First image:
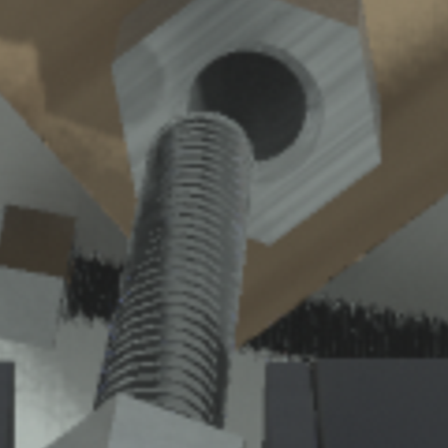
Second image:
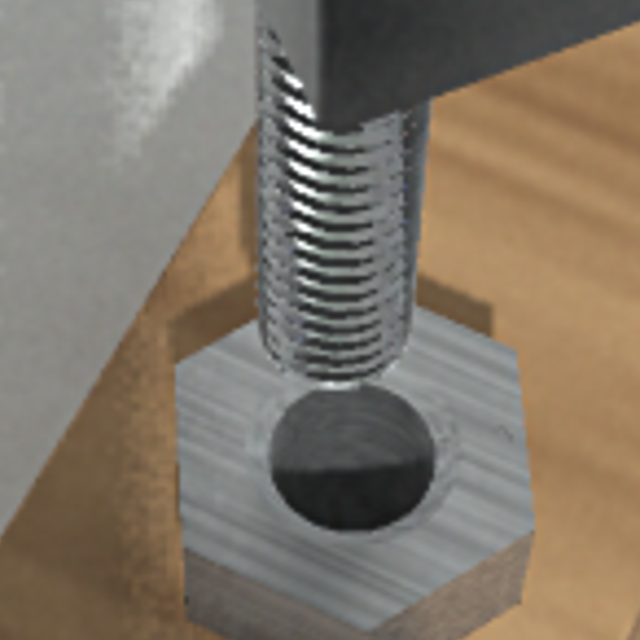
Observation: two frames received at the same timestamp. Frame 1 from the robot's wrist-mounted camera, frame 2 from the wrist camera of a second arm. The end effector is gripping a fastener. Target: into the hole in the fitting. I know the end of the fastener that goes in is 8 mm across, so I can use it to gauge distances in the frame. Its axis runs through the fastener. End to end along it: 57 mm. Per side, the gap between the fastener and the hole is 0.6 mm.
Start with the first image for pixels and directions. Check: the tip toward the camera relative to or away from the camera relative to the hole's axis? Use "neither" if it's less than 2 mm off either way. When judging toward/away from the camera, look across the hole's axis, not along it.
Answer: neither
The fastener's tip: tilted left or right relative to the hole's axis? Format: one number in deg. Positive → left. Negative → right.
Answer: -0.3
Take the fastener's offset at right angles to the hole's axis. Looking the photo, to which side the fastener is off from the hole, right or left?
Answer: Left
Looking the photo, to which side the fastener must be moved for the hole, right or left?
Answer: Right
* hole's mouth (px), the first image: (246, 113)
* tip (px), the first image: (202, 159)
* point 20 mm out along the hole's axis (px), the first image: (232, 224)
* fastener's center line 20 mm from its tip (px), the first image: (181, 280)
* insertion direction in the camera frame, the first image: [0.04, -0.26, 0.97]
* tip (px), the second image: (334, 327)
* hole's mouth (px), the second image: (353, 445)
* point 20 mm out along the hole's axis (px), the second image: (364, 259)
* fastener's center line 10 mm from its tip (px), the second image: (338, 226)
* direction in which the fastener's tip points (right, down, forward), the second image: [-0.05, 0.47, 0.88]
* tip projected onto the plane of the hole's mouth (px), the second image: (331, 404)
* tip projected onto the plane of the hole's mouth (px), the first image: (209, 114)
